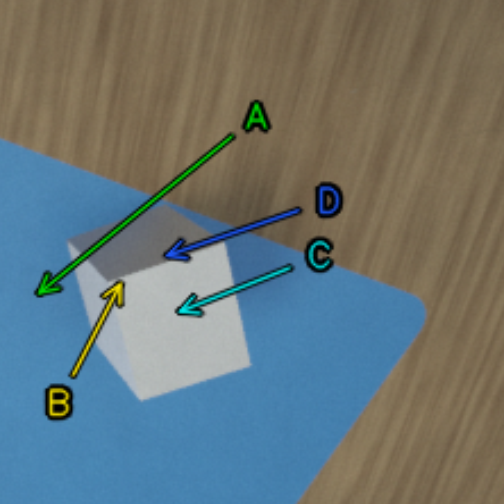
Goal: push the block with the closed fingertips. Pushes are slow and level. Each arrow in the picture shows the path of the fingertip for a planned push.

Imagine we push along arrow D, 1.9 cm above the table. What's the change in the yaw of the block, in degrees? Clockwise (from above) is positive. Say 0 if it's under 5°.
-32
